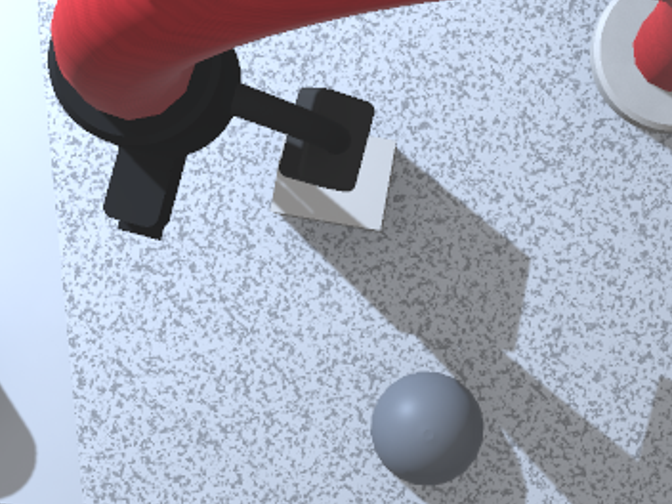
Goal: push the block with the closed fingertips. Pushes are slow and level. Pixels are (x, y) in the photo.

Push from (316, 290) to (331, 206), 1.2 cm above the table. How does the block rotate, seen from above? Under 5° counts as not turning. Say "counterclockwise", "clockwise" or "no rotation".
no rotation
